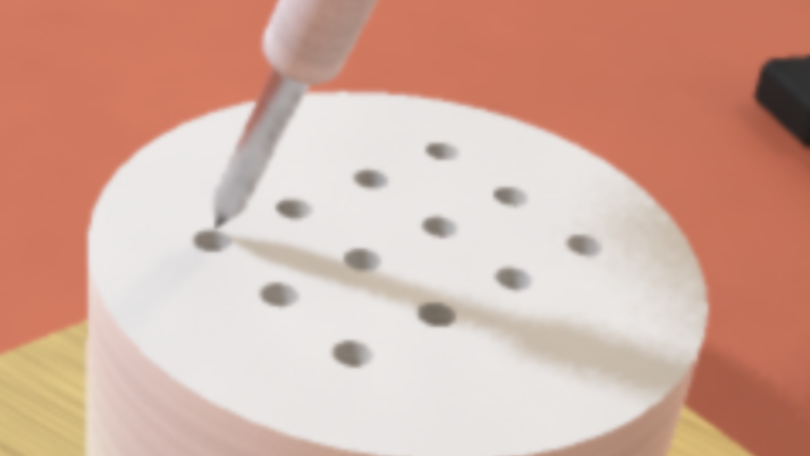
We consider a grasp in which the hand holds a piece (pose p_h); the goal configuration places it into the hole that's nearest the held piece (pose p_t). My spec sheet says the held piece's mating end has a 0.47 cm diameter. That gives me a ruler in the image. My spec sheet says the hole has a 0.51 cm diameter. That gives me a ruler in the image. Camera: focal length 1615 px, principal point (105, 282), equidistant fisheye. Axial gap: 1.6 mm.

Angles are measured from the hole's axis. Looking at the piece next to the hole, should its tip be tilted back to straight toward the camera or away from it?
Its tip should be tilted back toward the camera.

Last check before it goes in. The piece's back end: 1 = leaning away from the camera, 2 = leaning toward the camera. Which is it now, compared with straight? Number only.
2

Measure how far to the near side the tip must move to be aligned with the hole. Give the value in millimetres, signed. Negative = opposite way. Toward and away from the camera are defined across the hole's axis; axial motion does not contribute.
1.1

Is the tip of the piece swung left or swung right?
It's swung left.

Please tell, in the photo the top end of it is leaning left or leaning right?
right

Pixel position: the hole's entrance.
(211, 240)

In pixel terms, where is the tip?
(217, 225)

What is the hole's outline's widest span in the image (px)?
39

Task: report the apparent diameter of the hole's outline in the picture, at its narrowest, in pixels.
22

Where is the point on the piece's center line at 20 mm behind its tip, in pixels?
(256, 146)

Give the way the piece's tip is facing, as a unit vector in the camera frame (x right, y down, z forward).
[-0.17, 0.44, 0.88]

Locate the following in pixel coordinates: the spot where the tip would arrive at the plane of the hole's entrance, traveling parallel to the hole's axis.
(216, 236)
